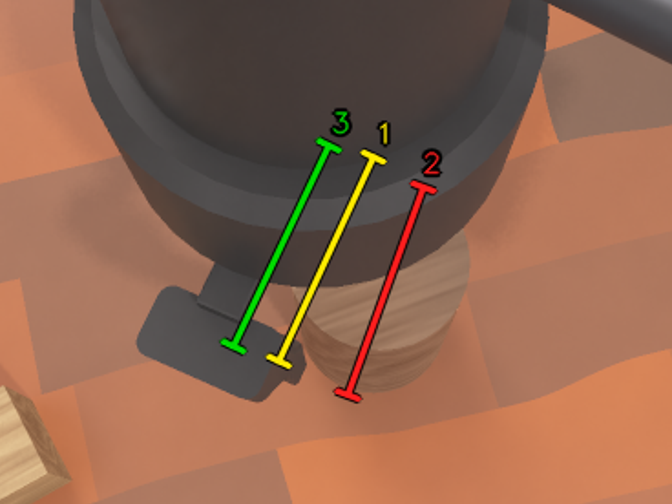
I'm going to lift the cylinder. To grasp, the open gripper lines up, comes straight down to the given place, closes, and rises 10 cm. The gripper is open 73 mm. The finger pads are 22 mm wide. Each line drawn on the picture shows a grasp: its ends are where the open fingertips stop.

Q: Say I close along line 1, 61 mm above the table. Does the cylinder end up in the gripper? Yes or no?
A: Yes
